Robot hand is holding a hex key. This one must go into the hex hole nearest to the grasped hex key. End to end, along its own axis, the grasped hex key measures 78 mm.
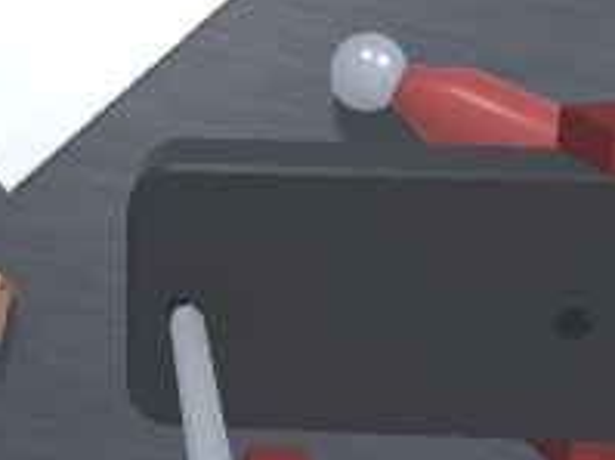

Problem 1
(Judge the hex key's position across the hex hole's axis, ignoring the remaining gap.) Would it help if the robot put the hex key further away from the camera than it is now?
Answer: Yes
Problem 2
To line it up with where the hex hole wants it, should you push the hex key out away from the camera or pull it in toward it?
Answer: Push out
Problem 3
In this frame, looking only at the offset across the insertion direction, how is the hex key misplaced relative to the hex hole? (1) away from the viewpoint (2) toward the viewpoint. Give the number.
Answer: 2
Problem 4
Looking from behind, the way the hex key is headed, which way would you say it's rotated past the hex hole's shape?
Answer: Counterclockwise.
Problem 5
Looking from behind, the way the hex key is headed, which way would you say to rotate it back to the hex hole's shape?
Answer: Clockwise.
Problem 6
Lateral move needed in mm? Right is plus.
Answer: -1.2 mm
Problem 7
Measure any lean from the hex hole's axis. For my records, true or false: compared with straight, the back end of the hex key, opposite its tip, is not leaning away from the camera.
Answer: True
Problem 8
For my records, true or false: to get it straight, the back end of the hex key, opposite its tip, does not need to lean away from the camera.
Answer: False
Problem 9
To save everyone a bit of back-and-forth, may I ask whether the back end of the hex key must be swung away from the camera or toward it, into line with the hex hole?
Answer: Away
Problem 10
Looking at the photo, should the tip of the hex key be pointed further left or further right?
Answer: It should be pointed further right.
